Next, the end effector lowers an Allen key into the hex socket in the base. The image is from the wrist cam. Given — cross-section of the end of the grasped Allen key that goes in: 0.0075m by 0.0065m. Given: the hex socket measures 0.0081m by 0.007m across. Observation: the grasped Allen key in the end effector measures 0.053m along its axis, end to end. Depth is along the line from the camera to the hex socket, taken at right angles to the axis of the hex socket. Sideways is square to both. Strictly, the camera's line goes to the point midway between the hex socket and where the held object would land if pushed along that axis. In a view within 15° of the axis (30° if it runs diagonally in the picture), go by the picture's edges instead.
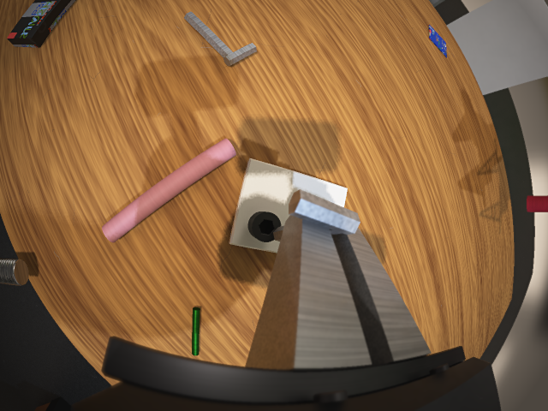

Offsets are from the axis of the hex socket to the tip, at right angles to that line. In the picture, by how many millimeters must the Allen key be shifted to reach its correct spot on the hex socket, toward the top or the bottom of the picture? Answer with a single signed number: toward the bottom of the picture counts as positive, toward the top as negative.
-1.4 mm
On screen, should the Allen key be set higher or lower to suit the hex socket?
higher
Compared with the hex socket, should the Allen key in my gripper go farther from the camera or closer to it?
It should go closer to the camera.
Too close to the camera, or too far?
Too far.
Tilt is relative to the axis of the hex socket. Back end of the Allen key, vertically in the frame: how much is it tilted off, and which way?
13°, up
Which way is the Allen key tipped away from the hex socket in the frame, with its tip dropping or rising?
dropping
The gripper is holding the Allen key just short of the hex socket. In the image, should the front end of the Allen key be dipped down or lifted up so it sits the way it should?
up
